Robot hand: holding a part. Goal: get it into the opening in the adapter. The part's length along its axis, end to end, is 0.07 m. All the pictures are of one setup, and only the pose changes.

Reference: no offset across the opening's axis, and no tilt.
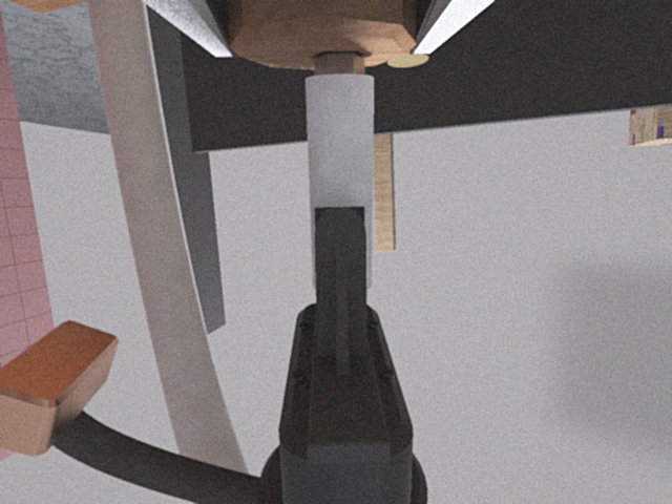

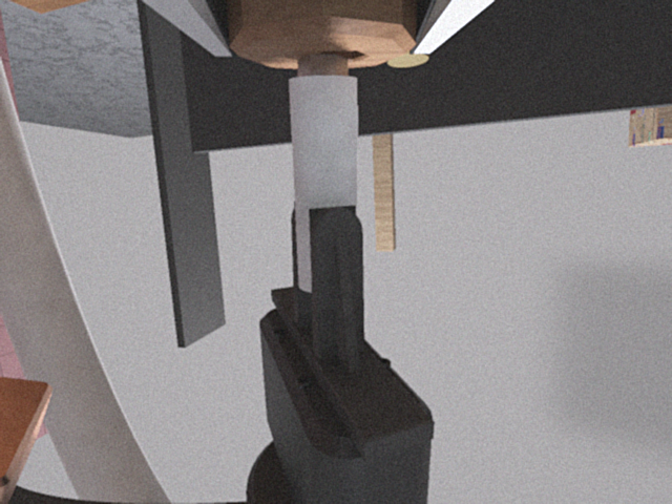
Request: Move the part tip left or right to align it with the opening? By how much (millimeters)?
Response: right, 4.9 mm
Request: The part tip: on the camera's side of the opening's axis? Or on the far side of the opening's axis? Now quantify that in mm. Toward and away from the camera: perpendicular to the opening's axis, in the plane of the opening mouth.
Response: far side, 0.1 mm
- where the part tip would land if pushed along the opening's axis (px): (322, 57)
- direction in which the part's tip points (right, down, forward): [-0.02, -0.95, -0.30]

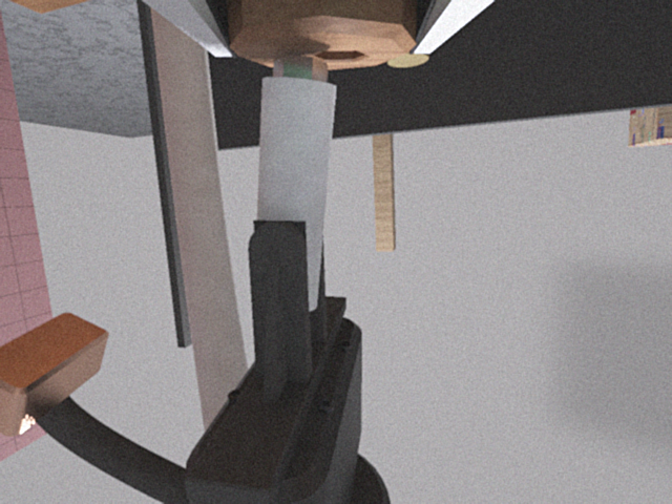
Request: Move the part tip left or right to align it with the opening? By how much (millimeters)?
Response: right, 10.7 mm
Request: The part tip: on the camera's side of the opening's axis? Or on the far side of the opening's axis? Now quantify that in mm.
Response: camera's side, 8.5 mm
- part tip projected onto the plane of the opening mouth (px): (300, 50)
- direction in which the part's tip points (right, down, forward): [0.09, -0.96, -0.26]

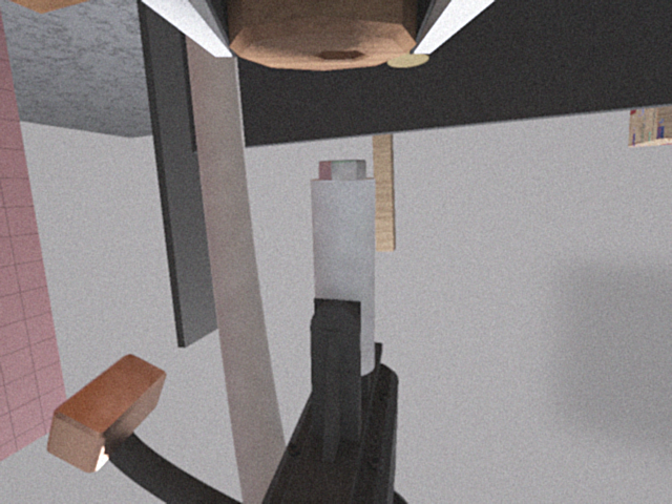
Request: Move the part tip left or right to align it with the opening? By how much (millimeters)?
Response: left, 0.6 mm
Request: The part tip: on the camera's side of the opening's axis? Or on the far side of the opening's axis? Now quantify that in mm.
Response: camera's side, 1.9 mm
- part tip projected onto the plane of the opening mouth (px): (341, 55)
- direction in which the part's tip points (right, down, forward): [-0.02, -0.97, -0.26]

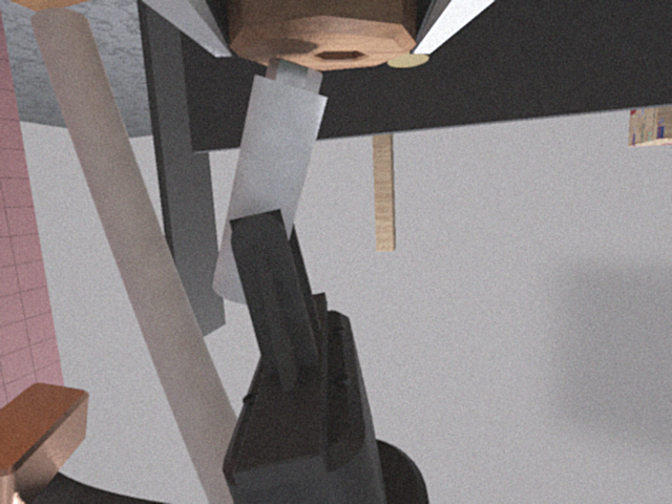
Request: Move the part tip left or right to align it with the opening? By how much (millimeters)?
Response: right, 11.9 mm
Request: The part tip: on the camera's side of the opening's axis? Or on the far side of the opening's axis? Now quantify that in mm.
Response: camera's side, 9.4 mm
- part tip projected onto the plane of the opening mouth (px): (296, 50)
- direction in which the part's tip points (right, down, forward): [0.28, -0.90, -0.34]

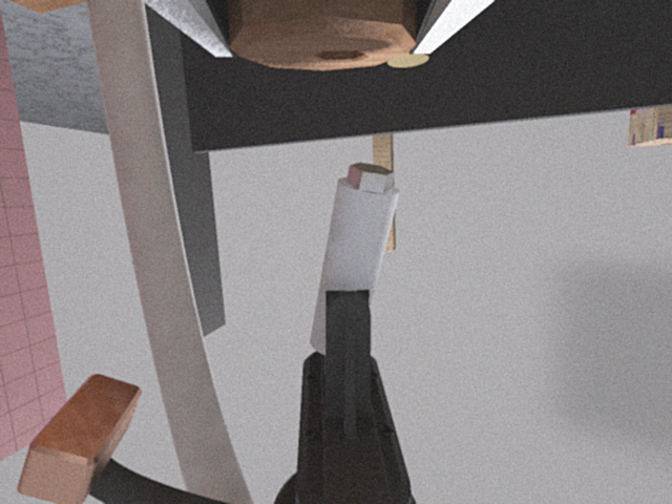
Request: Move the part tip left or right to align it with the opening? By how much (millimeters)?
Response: left, 9.8 mm
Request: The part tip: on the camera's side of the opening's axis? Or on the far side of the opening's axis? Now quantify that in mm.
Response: far side, 0.9 mm
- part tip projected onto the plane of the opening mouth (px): (373, 56)
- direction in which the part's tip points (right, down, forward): [0.16, -0.88, -0.44]

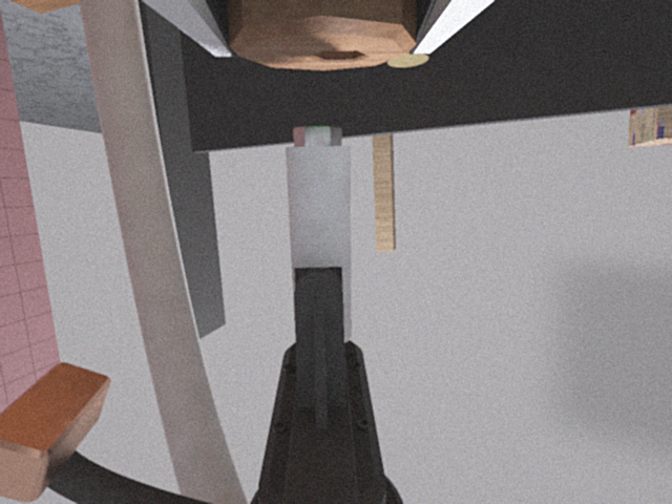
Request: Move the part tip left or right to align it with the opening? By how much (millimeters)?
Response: right, 6.9 mm
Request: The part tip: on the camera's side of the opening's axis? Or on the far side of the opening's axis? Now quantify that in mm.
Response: far side, 0.2 mm
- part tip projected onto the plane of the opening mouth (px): (315, 57)
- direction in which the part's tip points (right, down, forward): [-0.02, -0.96, -0.28]
